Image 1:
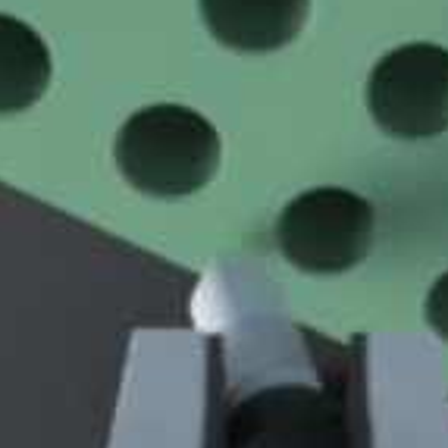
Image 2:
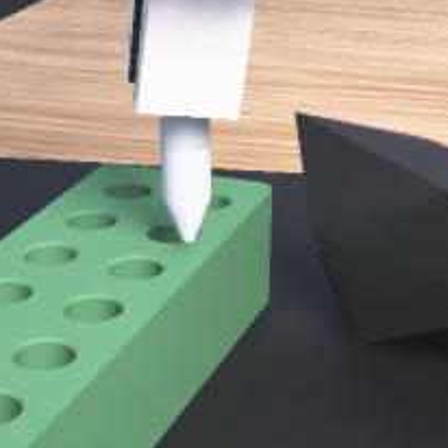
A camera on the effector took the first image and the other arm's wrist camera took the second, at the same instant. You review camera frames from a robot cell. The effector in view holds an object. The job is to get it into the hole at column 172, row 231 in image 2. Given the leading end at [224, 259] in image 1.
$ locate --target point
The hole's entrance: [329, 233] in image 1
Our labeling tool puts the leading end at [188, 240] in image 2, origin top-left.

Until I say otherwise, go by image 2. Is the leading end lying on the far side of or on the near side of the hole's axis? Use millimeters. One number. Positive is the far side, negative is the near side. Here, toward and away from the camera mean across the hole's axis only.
-12.2
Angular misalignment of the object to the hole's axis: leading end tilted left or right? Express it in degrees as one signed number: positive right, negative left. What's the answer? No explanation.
1
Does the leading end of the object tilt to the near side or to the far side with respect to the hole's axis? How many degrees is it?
near side, 11 degrees
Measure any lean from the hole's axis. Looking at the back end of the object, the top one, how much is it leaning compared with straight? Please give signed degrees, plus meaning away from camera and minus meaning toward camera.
+11°
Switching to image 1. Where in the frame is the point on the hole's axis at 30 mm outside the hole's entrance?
[336, 376]
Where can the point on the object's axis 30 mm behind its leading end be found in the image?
[273, 406]
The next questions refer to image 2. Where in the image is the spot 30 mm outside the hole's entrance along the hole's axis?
[171, 104]
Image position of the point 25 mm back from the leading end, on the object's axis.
[184, 125]
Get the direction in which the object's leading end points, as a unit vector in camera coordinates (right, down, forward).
[0.05, 0.95, 0.29]
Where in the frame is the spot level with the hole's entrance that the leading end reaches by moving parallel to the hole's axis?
[188, 253]
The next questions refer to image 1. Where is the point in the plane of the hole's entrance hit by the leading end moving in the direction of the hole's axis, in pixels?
[225, 246]
